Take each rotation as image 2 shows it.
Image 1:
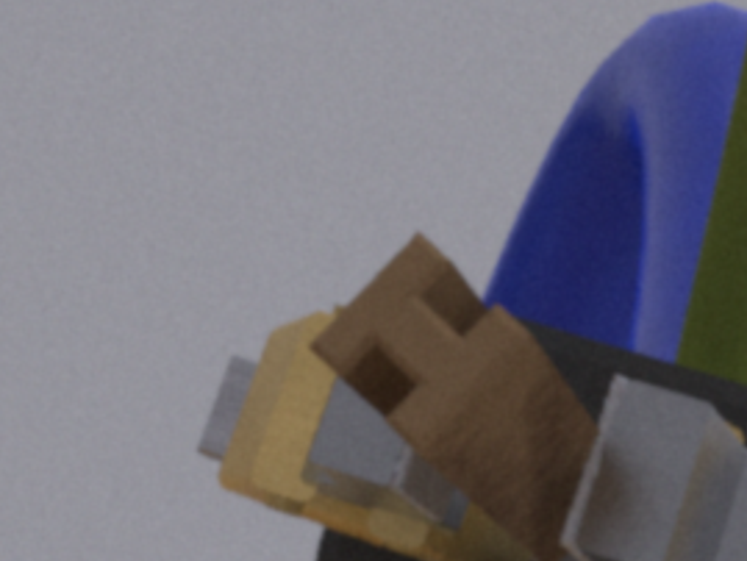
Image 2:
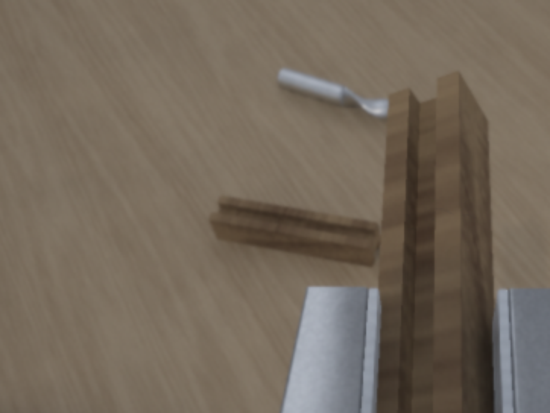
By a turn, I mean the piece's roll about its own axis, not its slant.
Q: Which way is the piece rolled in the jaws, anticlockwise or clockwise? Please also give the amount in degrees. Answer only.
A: 25° anticlockwise
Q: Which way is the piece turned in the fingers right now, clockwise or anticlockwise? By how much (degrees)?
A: 25° anticlockwise
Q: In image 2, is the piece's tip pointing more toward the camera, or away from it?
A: away
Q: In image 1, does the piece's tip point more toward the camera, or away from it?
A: toward
